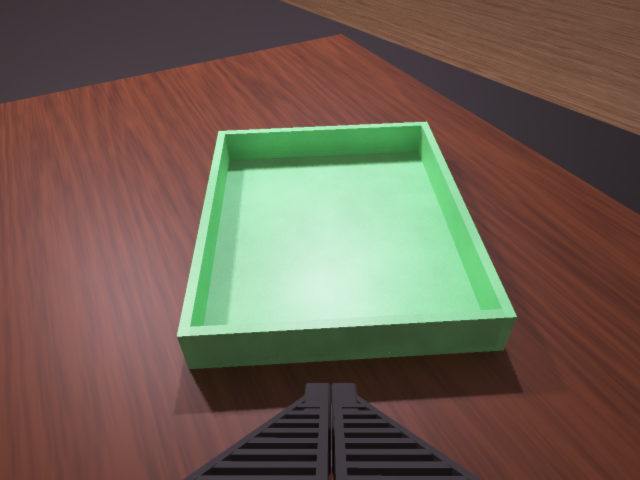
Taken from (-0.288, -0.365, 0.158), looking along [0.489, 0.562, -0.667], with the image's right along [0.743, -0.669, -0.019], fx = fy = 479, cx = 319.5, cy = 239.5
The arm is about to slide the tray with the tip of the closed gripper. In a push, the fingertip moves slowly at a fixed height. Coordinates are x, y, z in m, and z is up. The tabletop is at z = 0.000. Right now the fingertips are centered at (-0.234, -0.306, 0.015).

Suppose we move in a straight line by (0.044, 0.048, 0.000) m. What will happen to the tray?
It slides along with almost no turn.

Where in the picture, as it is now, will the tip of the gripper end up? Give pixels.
(329, 261)

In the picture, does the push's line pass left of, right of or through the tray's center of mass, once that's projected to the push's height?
Through it
